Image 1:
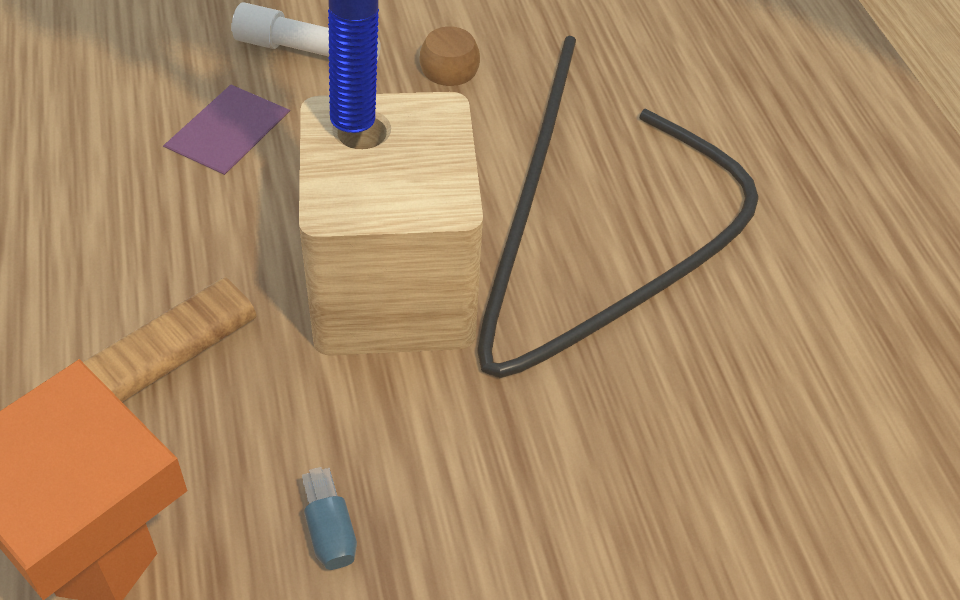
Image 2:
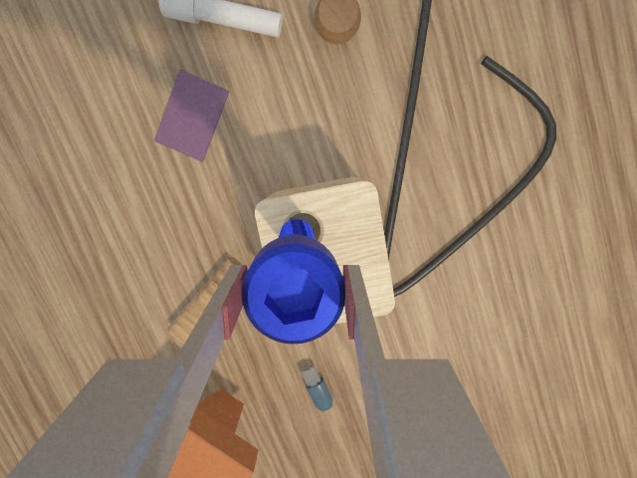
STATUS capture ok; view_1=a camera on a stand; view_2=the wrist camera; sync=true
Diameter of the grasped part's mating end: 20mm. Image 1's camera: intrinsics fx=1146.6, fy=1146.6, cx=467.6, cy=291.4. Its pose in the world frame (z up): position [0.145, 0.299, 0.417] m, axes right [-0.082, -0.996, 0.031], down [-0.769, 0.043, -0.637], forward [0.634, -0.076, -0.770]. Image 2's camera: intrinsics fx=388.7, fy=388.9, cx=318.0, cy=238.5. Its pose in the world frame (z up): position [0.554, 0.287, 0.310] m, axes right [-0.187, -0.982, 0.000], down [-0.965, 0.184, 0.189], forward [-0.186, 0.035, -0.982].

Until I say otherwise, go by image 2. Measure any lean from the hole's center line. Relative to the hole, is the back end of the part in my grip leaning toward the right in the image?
Yes
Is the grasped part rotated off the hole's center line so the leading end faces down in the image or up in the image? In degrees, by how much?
Down, 1°
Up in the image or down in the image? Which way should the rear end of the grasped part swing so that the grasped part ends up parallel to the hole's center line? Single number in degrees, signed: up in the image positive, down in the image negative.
-1
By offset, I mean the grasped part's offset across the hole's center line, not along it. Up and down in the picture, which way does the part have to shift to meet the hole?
Up
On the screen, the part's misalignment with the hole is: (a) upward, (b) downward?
(b) downward
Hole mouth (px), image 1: (361, 128)
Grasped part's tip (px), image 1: (352, 118)
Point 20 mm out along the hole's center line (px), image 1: (359, 93)
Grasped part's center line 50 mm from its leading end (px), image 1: (353, 21)
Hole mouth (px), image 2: (302, 231)
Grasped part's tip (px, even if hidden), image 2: (296, 235)
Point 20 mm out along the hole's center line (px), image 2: (301, 237)
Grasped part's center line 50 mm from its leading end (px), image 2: (295, 252)
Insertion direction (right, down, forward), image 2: [0.00, -0.19, 0.98]
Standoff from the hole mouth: 7 mm
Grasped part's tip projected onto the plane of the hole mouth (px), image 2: (297, 233)
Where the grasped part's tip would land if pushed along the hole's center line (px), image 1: (353, 130)
